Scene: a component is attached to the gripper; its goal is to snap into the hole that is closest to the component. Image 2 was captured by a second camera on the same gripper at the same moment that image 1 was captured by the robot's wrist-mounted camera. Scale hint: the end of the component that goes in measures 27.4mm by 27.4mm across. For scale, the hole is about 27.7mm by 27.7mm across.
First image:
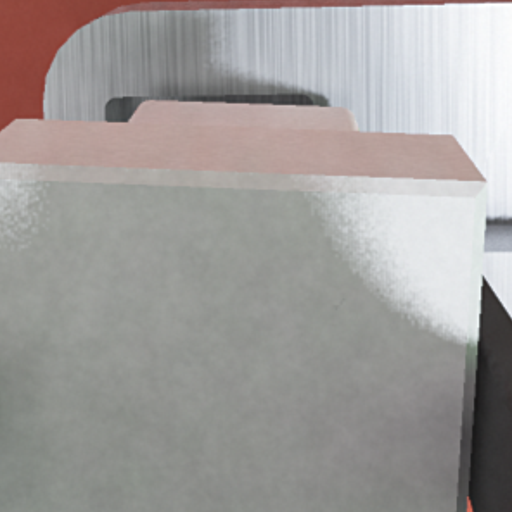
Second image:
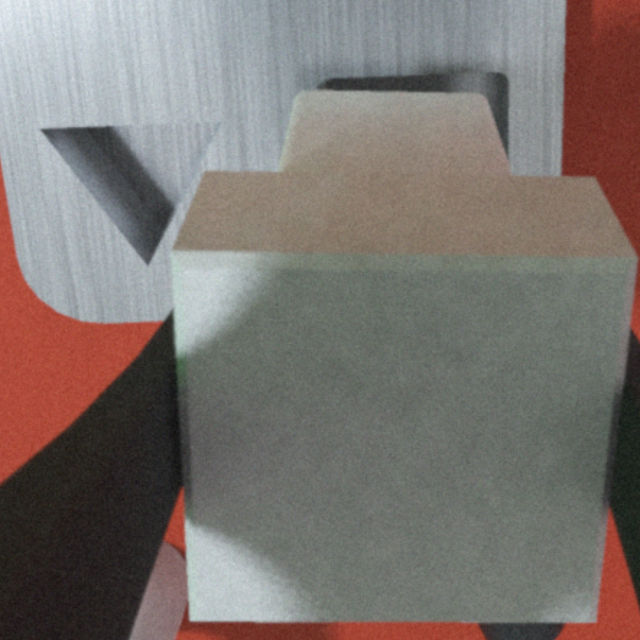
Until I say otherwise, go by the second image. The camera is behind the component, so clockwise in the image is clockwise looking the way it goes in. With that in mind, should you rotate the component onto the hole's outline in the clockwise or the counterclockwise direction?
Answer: Rotate it in the counterclockwise direction.
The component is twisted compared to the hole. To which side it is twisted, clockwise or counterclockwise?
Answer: Clockwise
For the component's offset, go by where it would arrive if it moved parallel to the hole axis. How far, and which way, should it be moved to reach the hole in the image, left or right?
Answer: 4.4 mm right
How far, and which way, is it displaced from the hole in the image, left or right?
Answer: 4.4 mm left
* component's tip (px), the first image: (242, 209)
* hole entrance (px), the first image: (211, 198)
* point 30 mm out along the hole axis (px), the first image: (192, 264)
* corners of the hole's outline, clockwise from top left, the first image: (103, 97), (314, 93), (317, 297), (112, 299)
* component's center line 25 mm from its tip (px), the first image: (235, 268)
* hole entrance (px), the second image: (417, 162)
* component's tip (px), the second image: (389, 182)
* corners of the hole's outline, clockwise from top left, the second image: (321, 78), (509, 71), (507, 242), (330, 249)
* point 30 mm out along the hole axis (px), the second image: (429, 248)
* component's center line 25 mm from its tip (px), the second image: (392, 258)
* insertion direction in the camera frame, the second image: [-0.04, -0.34, 0.94]
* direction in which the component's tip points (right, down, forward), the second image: [-0.02, -0.34, 0.94]
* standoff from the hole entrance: 7.0 mm
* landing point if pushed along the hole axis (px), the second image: (388, 164)
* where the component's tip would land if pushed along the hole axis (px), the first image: (244, 196)
